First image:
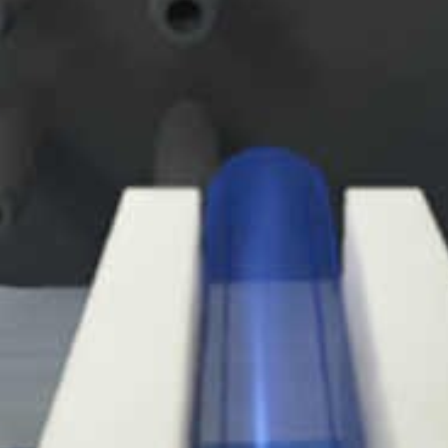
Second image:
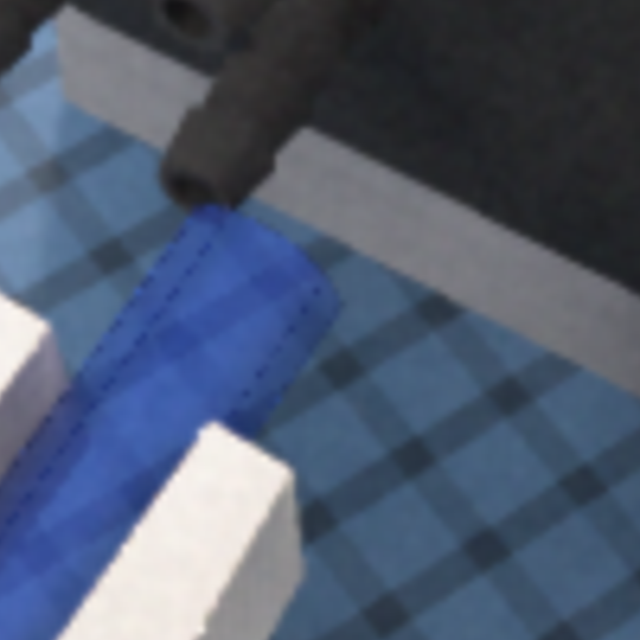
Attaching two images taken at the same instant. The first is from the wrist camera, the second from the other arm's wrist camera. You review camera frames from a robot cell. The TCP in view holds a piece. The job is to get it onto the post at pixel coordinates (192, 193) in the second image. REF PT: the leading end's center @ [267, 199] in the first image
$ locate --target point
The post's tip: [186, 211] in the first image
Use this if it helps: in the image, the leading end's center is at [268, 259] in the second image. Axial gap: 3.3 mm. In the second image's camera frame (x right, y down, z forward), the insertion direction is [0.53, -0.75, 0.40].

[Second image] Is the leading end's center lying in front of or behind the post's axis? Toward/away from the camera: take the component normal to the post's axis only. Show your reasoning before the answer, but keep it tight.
The second image: leading end at [268, 259], post at [192, 193]
The first image: leading end at [267, 199], post at [186, 211]
Let g be the gap along the axis, d the offset away from the second image's camera, and s the offset to the right in the second image
s ≈ 7.1 mm
In the second image it looks 0.5 mm out along the axis: 0.89 g + 0.45 d - 0.01 s = 0.5
In the first image it looks -1.3 mm out along the axis: 0.46 g + 0.86 d + 0.23 s = -1.3
Solving: g = 3.2 mm, d = -5.1 mm
=> In front

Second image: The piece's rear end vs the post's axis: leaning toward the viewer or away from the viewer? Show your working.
Leading end at [268, 259]
30 mm back along its center line: [20, 610]
If it were straight, that would be at [30, 601]
The difference has a component of 16.6 px away from the viewer
At about 4.26 px/mm, that's 16.6 / 4.26 = 3.9 mm
Its rear end leans asin(3.9 / 30) = 7° that way, so its leading end points toward the viewer
=> Away

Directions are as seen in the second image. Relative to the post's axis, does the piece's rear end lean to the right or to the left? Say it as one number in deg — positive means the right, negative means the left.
0

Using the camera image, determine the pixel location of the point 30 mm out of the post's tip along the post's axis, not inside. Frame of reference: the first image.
[180, 407]

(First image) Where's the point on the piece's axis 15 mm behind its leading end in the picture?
[271, 300]

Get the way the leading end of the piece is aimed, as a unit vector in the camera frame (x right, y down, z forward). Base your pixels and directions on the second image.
[0.56, -0.78, 0.28]

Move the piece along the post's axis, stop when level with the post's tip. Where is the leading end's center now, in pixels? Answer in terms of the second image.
[292, 224]

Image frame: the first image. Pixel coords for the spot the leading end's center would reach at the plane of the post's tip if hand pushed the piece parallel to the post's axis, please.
[265, 184]

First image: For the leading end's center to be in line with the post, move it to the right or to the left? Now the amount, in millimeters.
8.4 mm left

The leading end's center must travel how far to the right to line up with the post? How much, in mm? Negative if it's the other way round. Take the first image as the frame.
-8.4

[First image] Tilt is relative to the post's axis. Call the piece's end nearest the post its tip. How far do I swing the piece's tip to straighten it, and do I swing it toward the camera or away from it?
7°, away from the camera

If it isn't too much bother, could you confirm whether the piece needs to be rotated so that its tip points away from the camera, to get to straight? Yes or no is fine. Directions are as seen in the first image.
Yes
